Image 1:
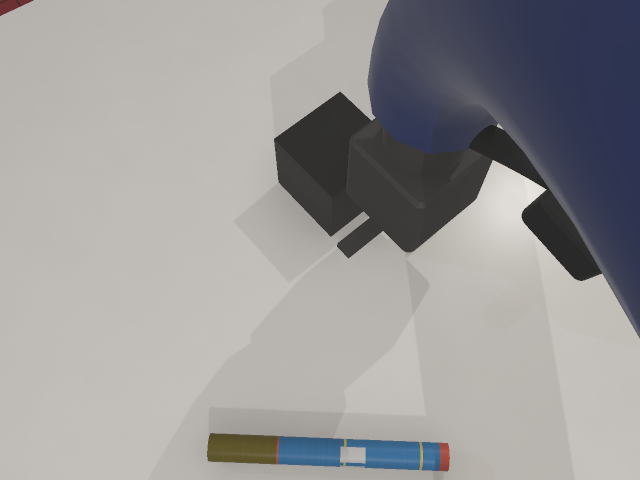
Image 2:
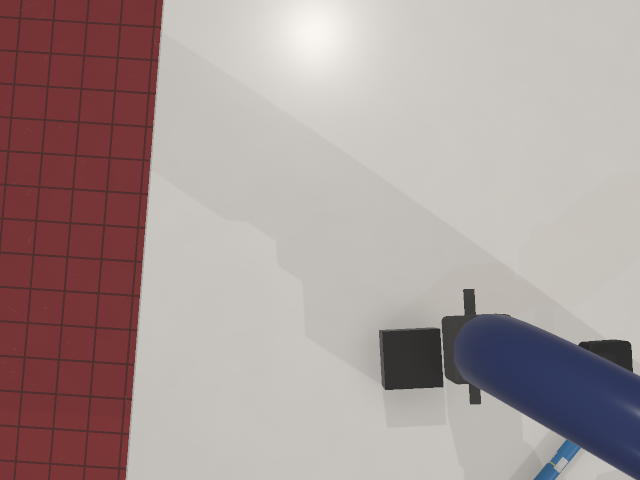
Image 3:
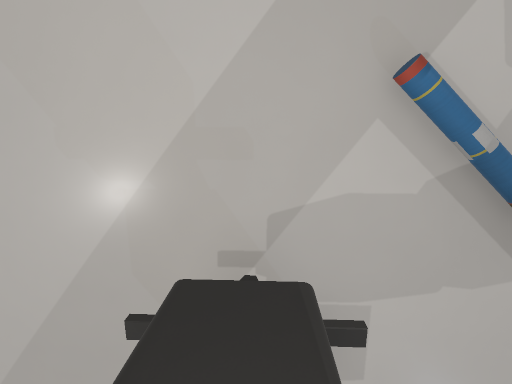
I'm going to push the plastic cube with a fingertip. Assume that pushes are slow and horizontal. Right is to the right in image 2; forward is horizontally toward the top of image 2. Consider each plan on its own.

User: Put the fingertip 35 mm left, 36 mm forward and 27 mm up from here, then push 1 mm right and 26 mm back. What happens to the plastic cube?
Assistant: It slides, and turns clockwise by about 10° (seen from above).

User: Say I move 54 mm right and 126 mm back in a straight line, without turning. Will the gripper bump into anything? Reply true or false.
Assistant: false

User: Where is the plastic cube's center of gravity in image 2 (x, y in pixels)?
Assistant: (410, 357)
